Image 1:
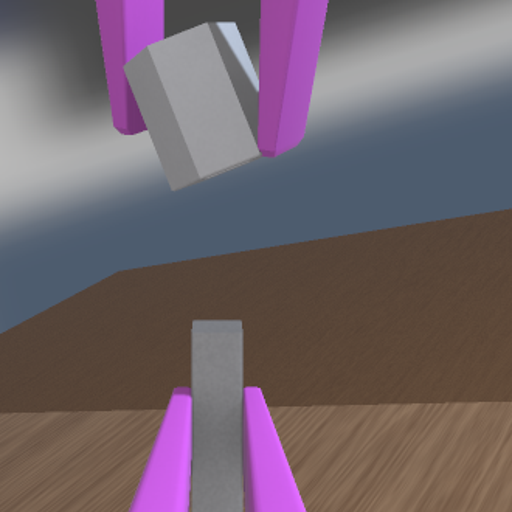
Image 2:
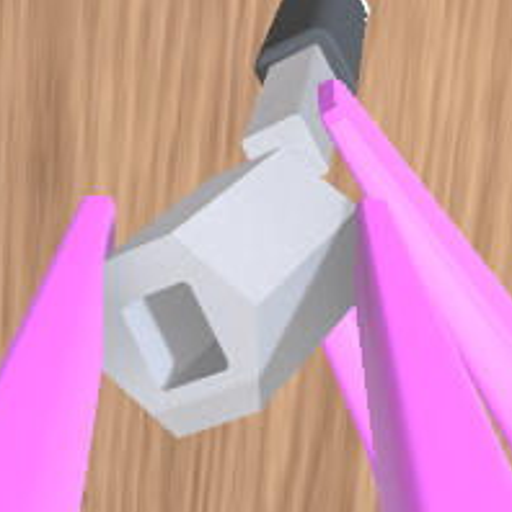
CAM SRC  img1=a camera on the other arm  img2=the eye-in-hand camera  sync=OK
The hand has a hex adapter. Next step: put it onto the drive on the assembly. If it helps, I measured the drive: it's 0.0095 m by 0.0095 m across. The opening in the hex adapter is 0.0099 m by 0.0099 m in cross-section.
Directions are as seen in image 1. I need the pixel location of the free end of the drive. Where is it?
(217, 326)

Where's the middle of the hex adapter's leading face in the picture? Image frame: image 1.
(229, 169)

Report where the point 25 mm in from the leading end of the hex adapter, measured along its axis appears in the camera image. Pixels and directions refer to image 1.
(179, 46)

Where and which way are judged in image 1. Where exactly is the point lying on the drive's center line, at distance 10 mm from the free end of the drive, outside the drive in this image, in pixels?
(217, 274)

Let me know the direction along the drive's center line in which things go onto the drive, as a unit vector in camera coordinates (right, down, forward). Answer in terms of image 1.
[0.00, 1.00, 0.05]

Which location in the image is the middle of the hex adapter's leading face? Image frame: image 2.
(284, 236)

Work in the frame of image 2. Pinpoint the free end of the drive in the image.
(284, 156)

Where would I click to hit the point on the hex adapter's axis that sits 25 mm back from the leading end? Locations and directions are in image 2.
(176, 335)

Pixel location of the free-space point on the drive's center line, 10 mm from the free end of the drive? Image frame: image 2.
(278, 179)

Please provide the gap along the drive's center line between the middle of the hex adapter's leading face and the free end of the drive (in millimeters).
30.1 mm

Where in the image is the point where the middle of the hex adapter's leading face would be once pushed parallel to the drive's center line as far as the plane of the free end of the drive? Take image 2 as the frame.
(302, 157)

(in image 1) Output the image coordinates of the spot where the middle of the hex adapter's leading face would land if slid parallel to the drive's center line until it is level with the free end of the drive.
(228, 327)

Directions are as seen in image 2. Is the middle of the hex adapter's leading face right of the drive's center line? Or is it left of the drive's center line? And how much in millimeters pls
right, 2.5 mm

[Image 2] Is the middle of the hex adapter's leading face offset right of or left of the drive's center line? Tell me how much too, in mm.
right, 2.5 mm

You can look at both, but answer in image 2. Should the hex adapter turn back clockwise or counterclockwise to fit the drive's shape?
clockwise

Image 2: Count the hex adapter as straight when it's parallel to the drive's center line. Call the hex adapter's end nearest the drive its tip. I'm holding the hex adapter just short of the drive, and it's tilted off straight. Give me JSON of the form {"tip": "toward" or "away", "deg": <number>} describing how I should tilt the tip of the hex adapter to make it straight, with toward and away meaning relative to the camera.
{"tip": "away", "deg": 11}

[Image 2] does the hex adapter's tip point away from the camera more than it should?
no

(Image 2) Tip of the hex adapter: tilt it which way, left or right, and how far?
20° to the left

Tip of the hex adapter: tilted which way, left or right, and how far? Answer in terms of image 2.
20° to the right
